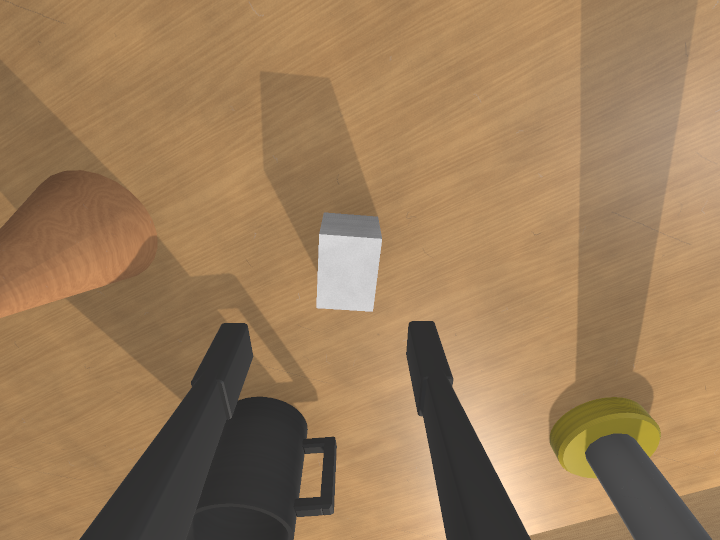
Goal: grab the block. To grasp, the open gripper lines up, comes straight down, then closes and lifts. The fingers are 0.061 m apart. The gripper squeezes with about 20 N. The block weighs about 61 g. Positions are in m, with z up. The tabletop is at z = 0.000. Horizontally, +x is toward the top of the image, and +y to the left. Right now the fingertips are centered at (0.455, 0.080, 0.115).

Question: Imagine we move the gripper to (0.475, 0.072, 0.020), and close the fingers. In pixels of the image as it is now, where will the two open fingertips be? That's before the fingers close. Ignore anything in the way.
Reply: (299, 210) and (401, 209)

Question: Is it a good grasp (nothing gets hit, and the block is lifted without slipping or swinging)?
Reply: No.

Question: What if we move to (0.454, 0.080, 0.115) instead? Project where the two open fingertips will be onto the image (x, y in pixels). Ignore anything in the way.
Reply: (248, 341) and (404, 339)

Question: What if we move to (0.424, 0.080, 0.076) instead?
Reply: (277, 339) and (393, 337)

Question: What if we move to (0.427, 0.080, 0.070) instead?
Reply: (279, 327) and (392, 325)

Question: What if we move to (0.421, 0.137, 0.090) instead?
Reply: (156, 363) and (280, 362)

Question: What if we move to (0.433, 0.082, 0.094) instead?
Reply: (264, 349) and (394, 347)

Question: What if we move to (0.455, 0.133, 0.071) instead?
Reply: (164, 284) and (287, 283)

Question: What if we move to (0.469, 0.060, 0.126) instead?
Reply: (293, 326) and (469, 324)
